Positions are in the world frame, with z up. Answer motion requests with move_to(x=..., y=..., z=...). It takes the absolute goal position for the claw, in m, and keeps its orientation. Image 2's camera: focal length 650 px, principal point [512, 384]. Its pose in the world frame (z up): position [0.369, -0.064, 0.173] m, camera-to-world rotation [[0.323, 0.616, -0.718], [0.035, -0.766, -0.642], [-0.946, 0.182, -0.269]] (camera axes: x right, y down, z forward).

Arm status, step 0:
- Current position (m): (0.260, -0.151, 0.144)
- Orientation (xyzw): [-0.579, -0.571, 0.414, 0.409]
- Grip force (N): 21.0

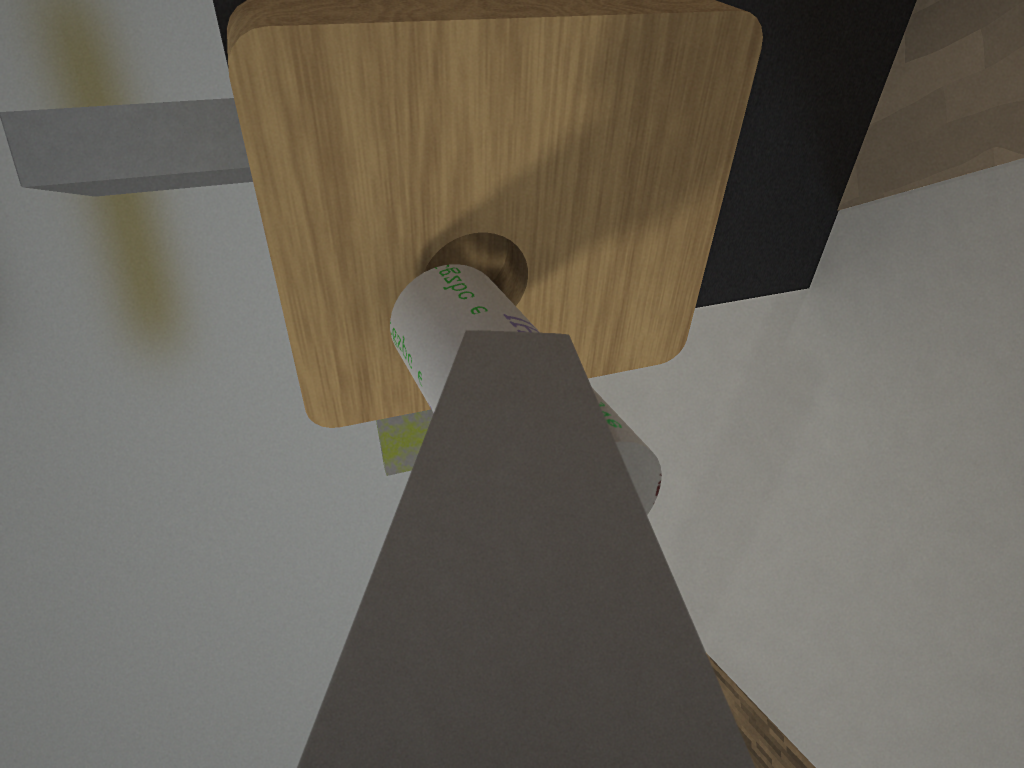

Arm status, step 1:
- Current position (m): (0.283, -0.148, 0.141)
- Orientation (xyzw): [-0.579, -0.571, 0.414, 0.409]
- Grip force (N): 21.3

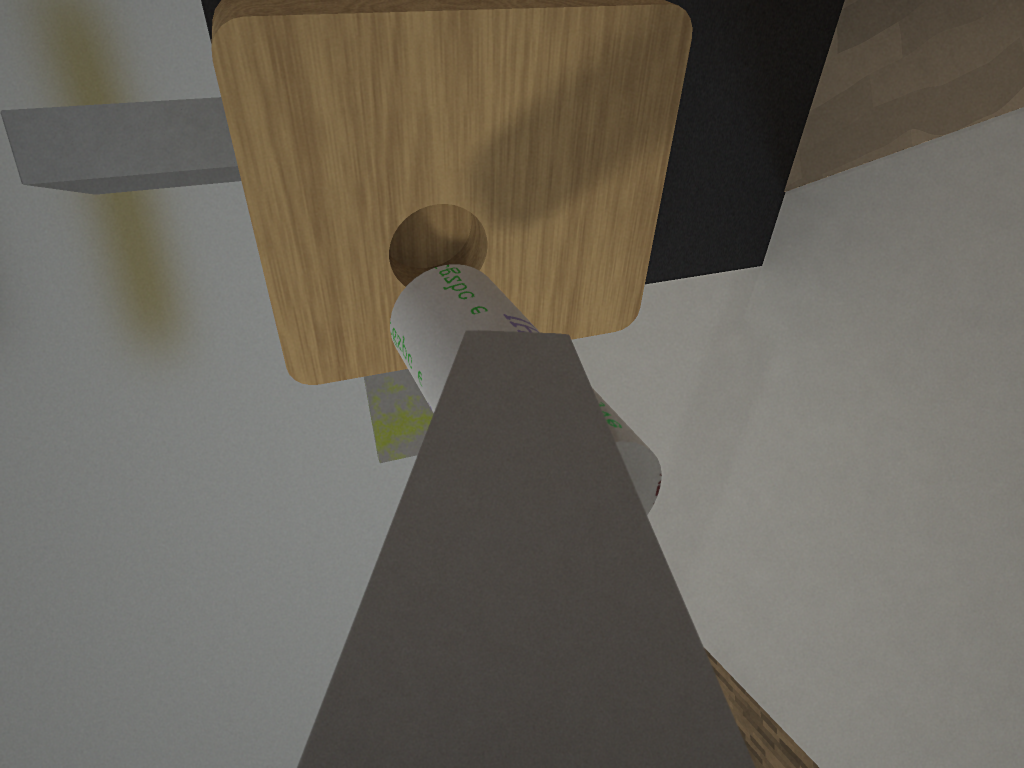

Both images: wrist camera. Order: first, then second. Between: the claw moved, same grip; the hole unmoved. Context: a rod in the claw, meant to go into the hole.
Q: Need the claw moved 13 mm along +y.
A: move_to(x=0.283, y=-0.135, z=0.141)

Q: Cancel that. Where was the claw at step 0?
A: (0.260, -0.151, 0.144)
